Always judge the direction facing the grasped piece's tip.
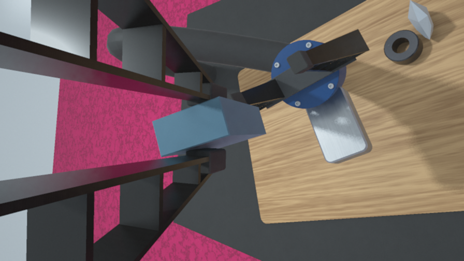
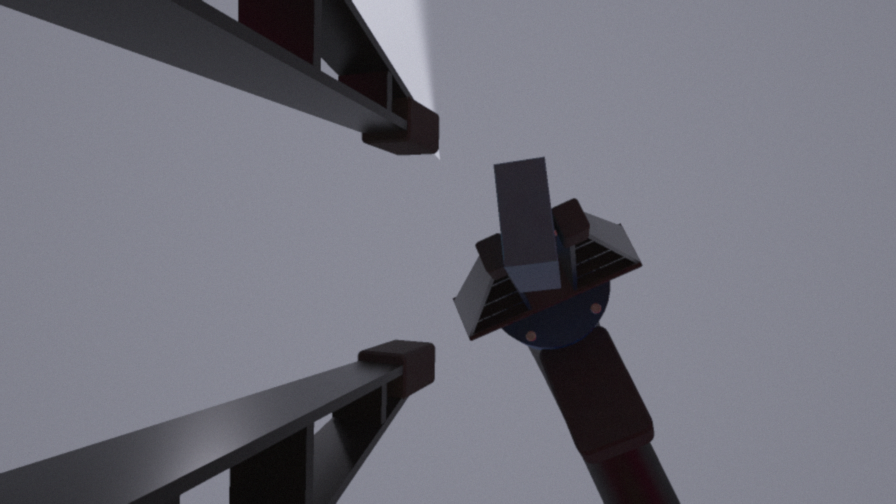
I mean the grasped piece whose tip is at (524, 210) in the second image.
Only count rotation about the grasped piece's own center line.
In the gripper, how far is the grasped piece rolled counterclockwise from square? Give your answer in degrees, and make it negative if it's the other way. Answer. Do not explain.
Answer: -18

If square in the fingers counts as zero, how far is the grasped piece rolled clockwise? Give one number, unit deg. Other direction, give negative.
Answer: 18

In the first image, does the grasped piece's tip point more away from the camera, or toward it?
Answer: Away

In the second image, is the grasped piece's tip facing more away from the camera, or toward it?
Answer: Toward
